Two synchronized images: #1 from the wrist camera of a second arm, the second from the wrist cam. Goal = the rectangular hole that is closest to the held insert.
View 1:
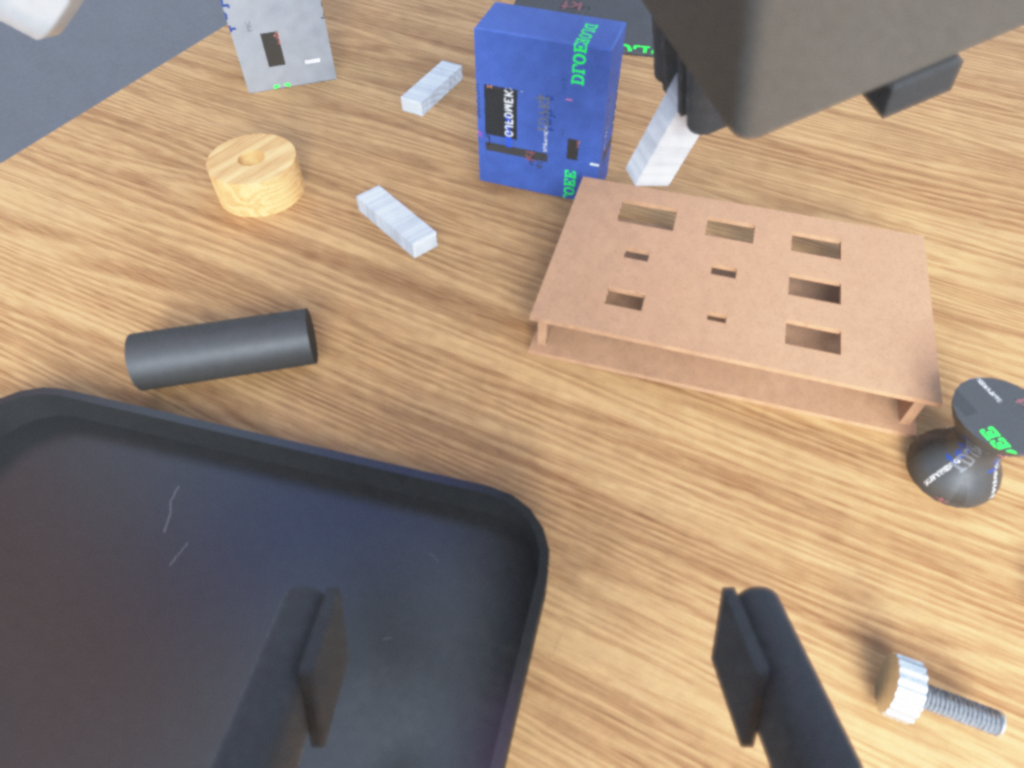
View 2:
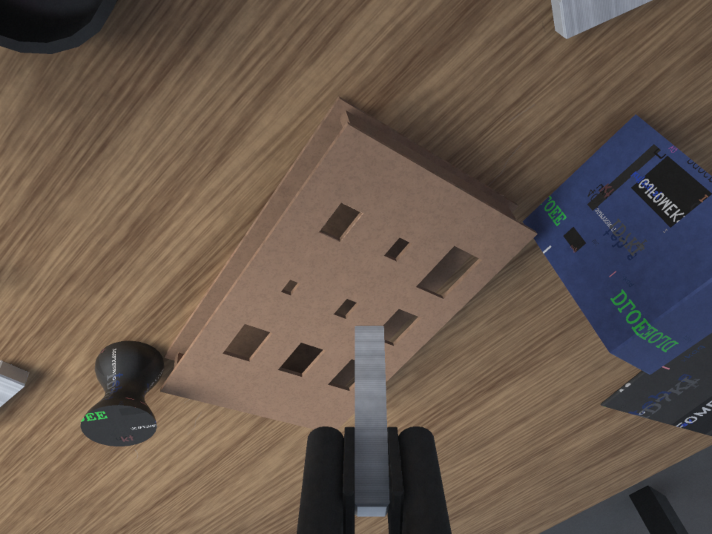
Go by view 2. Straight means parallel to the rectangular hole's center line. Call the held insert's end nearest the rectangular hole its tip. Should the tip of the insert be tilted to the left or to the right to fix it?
The tip should be tilted to the left.

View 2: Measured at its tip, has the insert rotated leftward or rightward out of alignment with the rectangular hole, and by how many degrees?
Rightward, 12°

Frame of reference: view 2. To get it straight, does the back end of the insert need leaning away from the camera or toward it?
Toward the camera

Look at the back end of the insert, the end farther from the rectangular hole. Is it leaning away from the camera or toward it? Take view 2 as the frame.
Away

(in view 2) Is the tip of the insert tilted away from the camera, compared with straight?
No

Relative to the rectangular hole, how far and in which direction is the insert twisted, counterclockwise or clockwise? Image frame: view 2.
It's twisted 36° counterclockwise.

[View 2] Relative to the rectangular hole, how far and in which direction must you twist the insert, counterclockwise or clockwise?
Twist it 36° clockwise.
